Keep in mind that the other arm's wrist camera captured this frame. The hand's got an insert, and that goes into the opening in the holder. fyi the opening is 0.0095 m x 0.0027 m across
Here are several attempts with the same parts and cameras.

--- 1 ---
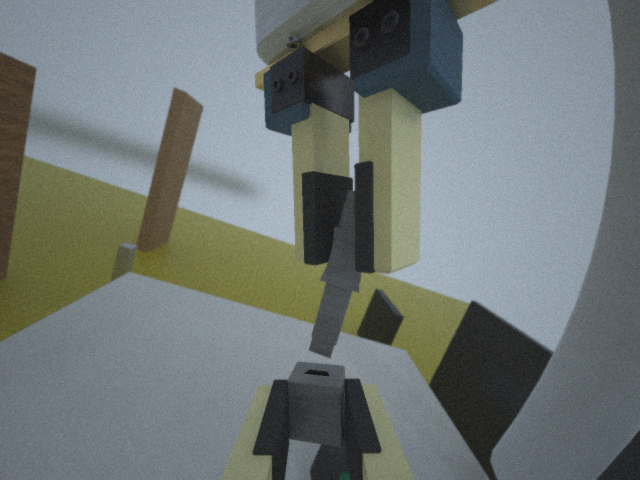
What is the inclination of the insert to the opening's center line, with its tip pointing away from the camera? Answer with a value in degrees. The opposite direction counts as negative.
4

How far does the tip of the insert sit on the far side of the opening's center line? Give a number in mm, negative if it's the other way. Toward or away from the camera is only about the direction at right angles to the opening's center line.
5

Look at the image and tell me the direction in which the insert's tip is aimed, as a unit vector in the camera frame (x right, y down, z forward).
[-0.26, 0.95, 0.16]

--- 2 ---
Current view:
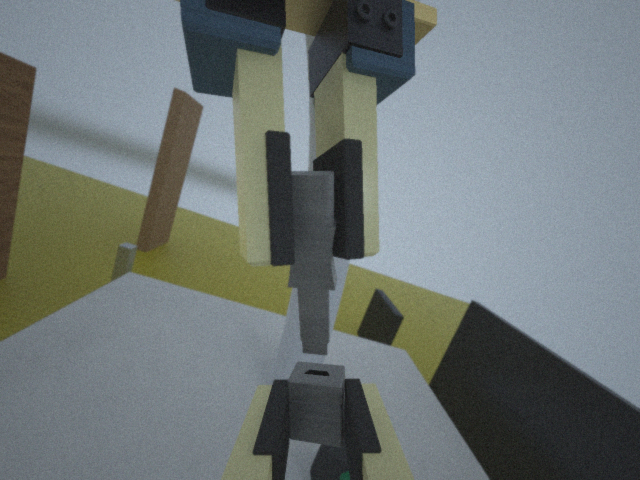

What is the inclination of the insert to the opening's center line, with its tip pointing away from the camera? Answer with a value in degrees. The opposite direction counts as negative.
18

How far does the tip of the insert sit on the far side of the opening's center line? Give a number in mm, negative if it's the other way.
-3

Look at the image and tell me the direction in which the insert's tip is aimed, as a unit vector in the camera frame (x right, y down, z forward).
[0.02, 0.92, 0.39]
